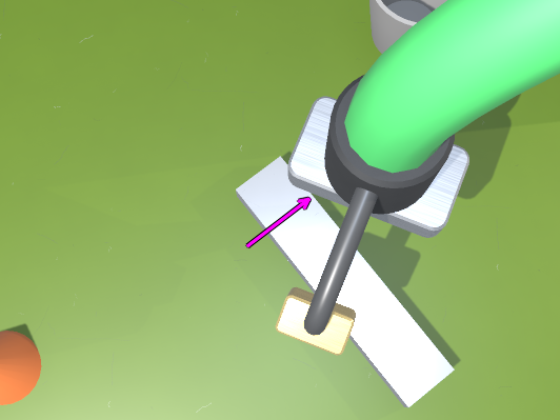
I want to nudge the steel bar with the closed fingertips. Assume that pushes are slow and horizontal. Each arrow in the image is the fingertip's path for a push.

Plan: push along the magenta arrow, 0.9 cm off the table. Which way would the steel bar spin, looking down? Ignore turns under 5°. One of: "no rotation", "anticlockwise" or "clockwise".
clockwise
